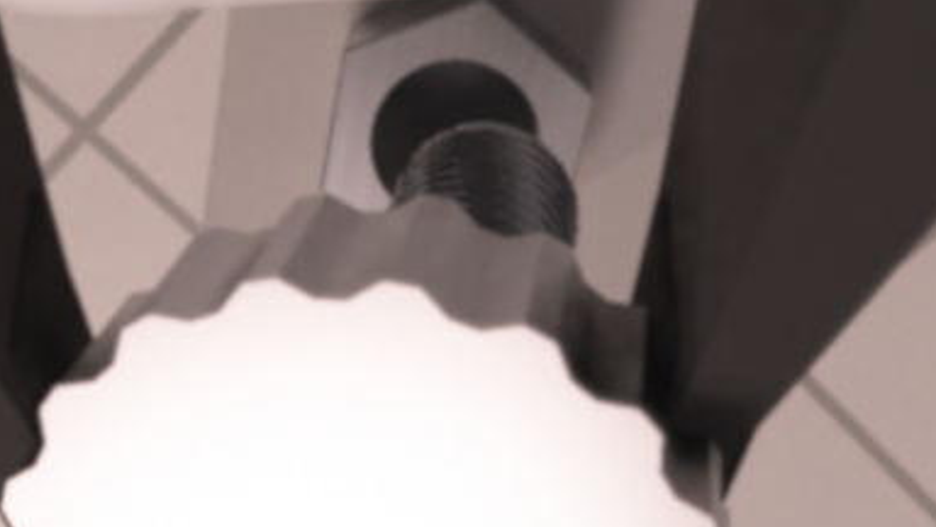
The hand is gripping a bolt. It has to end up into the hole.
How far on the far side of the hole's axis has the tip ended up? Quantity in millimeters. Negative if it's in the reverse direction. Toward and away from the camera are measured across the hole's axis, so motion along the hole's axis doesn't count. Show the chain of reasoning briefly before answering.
Tip at [487, 209], hole at [454, 144]
Gap along the axis ≈ 24.7 mm
Pushed straight in, it lands at [485, 139]
Its miss has a component of 4.5 px closer to the camera
Scale that way ≈ 8.09 px/mm
Offset = 4.5 / 8.09 = 0.6 mm
So: -0.6
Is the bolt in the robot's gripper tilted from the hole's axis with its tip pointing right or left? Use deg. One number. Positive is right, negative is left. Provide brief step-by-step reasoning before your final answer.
Tip at [487, 209]
50 mm back along its center line: [413, 434]
If it were straight, that would be at [493, 428]
The difference has a component of 79.9 px left
At about 12.79 px/mm, that's 79.9 / 12.79 = 6.2 mm
Its tail end leans asin(6.2 / 50) = 7° that way, so its tip points right
So: 7
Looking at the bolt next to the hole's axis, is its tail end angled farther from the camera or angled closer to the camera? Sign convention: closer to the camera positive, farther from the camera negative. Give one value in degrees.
-1
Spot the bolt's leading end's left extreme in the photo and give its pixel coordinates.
[403, 206]
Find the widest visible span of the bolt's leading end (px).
170
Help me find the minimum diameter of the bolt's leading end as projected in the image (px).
160
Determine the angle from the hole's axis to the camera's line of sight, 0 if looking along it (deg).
17
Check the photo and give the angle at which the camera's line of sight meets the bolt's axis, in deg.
22
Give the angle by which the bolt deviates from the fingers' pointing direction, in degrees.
56
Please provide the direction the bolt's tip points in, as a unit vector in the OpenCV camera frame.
[0.18, -0.49, 0.85]
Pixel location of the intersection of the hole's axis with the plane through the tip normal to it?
[452, 215]
